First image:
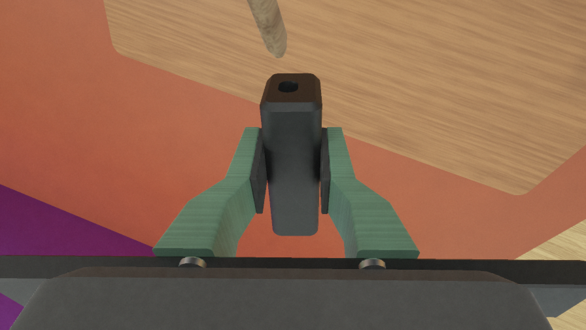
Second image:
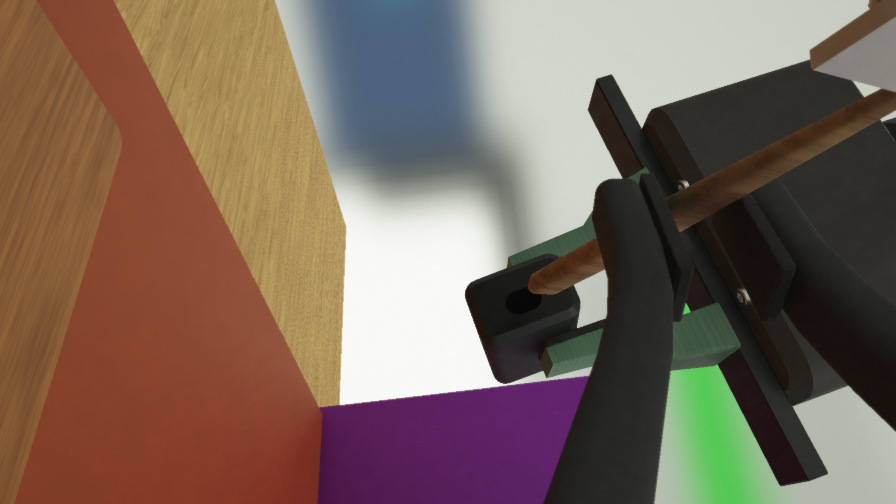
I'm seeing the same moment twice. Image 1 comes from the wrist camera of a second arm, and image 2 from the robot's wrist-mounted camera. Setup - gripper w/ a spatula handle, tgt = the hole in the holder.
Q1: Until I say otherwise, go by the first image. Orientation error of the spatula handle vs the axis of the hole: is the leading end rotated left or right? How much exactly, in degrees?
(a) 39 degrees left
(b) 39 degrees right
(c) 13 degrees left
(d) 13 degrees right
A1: d

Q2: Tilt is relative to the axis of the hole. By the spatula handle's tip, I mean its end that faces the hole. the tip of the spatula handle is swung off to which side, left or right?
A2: right
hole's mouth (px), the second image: (523,300)
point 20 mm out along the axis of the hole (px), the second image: (521,274)

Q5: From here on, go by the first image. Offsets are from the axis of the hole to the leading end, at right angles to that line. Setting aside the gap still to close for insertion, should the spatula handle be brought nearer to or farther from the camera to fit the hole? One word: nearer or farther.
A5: farther

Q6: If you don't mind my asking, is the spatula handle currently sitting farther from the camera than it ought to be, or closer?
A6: closer

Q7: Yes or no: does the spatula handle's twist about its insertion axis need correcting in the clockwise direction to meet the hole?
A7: No

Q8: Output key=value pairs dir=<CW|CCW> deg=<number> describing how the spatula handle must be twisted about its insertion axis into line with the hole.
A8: dir=CCW deg=19
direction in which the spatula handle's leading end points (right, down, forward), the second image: [-0.35, 0.30, 0.89]
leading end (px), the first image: (280,52)
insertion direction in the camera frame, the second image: [0.13, 0.36, 0.92]
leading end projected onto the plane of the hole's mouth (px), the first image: (282,90)
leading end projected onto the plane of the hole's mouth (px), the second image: (537,301)
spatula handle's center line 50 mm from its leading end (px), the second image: (674,214)

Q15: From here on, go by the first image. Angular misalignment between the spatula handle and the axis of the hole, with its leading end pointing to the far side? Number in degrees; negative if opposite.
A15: 25

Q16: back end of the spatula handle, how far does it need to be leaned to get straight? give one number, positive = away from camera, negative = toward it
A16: +25°
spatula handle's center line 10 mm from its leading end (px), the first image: (269,21)
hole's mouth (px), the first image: (288,86)
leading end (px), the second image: (537,287)
